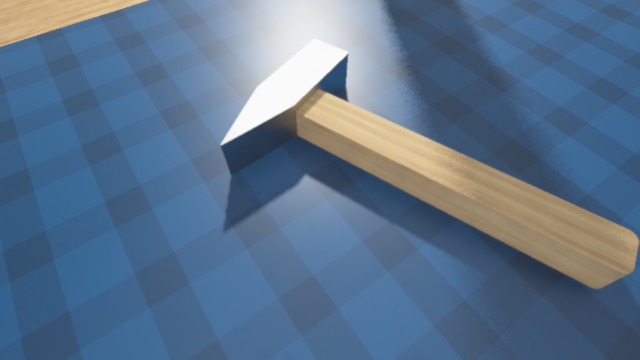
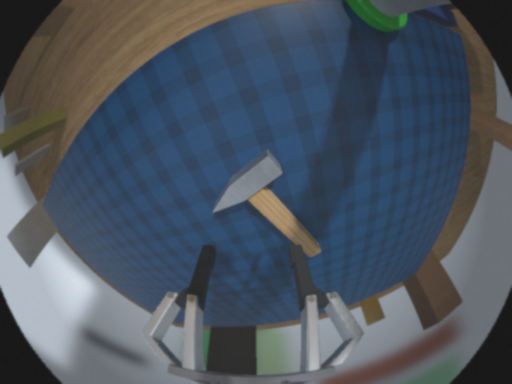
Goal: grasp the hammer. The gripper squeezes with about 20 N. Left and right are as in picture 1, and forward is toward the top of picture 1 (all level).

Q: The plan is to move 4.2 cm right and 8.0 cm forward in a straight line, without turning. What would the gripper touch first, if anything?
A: Nothing
